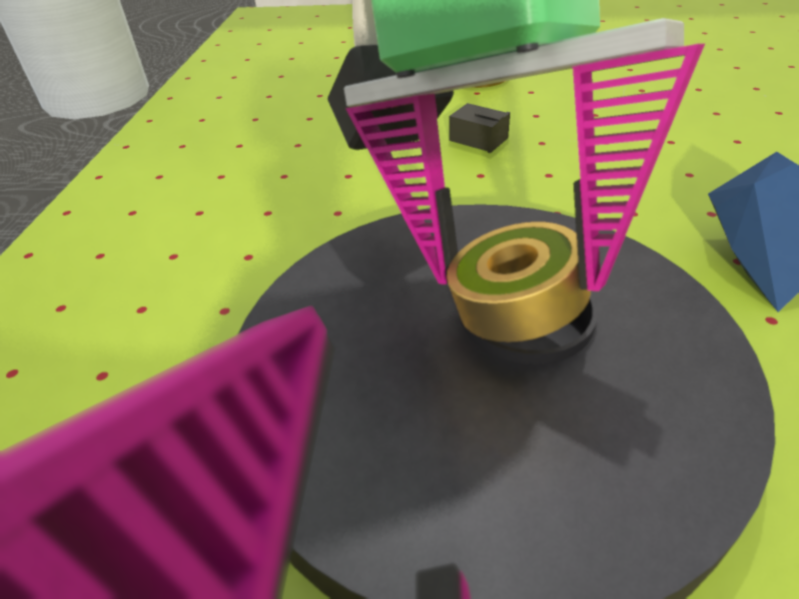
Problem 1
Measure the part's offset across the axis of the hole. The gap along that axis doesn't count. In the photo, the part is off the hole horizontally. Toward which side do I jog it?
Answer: The right side
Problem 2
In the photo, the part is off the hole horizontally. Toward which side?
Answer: The left side
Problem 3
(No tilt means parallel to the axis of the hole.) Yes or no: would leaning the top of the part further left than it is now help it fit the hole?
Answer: no
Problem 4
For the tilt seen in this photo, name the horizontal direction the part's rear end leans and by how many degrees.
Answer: Left, 18°
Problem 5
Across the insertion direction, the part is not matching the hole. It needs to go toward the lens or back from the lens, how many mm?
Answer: Back from the lens, 6.6 mm.
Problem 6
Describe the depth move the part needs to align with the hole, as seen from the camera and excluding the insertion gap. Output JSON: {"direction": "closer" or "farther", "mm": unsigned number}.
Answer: {"direction": "farther", "mm": 6.6}
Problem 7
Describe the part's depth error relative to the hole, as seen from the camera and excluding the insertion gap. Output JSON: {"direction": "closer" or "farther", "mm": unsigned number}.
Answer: {"direction": "closer", "mm": 6.6}
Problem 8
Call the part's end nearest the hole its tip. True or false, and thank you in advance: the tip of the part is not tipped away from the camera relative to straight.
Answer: True
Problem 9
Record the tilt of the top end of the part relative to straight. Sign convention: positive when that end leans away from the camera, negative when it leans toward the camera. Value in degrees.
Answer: 3°
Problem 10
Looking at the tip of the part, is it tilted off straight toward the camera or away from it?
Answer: Toward
